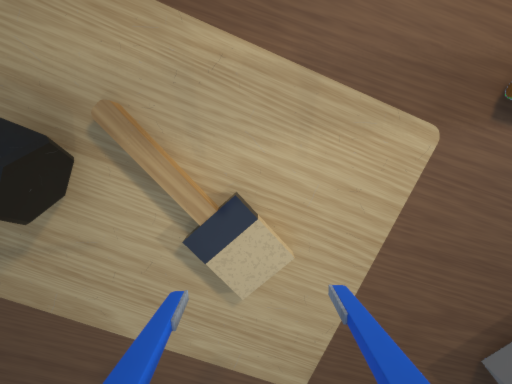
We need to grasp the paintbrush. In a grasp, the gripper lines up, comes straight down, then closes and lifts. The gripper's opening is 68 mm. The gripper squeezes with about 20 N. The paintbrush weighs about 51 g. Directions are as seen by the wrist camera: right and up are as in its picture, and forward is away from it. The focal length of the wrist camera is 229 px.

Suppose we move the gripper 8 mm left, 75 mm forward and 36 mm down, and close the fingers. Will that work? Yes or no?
No
